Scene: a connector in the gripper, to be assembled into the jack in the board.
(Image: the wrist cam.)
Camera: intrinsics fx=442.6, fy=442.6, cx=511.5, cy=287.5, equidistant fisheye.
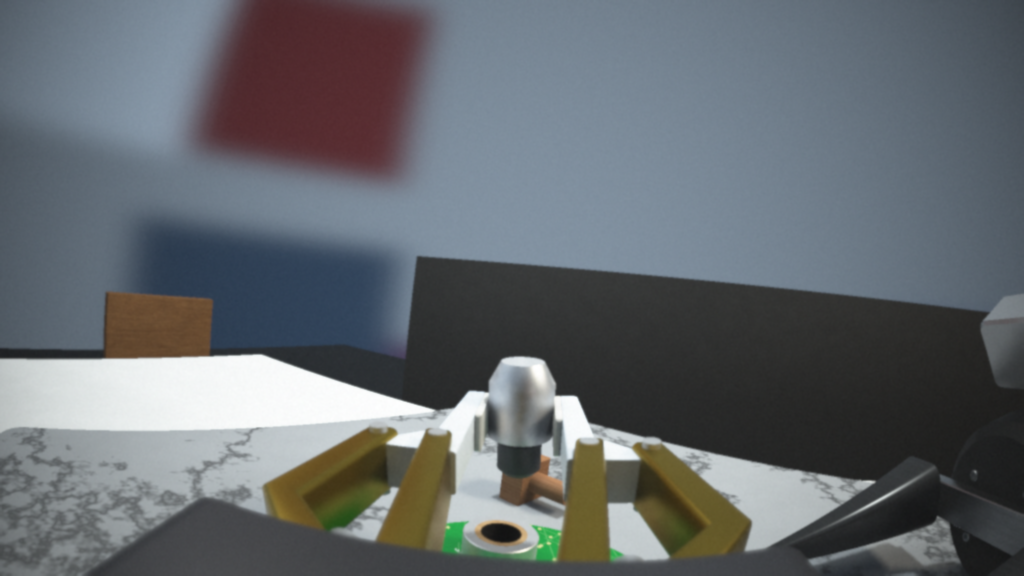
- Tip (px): (518, 471)
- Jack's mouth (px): (501, 532)
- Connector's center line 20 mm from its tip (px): (520, 417)
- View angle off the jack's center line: 60°
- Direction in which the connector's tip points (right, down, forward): [-0.04, 1.00, 0.05]
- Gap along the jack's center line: 29.3 mm
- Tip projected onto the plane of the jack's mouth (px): (508, 543)
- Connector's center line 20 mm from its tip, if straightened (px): (525, 416)
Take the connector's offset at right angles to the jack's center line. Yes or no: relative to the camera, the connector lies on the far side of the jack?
No
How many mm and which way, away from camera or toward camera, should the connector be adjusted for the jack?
7.3 mm away from the camera.
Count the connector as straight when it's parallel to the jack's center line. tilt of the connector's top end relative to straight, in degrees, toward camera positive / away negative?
+4°
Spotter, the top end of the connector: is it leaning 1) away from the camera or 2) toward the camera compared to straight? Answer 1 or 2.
2
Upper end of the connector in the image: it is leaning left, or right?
left
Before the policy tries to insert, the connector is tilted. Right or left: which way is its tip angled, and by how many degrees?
Right, 4 degrees
